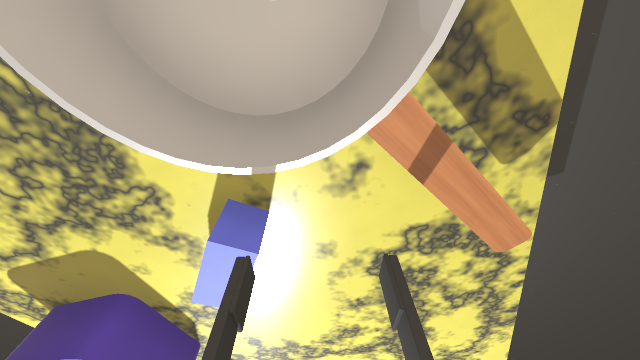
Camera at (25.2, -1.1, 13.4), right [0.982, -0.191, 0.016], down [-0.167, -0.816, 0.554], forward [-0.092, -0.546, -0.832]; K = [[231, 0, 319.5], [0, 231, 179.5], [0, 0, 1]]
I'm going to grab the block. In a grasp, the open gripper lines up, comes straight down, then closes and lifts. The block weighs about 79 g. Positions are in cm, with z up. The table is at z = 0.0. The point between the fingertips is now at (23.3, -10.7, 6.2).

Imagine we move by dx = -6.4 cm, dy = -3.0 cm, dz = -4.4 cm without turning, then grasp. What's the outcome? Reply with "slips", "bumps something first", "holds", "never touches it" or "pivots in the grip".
holds

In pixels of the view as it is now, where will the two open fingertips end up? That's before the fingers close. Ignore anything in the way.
(198, 252) and (283, 251)

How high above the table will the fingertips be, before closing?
1.8 cm

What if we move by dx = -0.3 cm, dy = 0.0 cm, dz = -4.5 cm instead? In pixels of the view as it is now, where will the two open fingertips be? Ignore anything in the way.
(263, 207) and (359, 206)

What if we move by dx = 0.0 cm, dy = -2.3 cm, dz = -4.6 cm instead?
(278, 229) and (367, 229)
